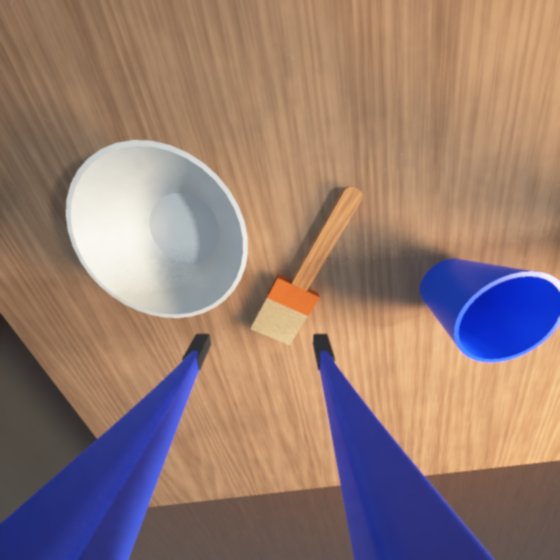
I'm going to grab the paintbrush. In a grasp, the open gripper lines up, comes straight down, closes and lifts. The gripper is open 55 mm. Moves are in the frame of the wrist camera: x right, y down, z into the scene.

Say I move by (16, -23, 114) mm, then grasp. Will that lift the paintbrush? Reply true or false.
false

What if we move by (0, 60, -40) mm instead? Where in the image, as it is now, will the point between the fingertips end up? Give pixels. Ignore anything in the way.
(253, 529)

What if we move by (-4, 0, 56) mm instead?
(262, 320)

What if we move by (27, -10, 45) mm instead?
(302, 310)

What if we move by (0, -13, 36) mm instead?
(265, 306)
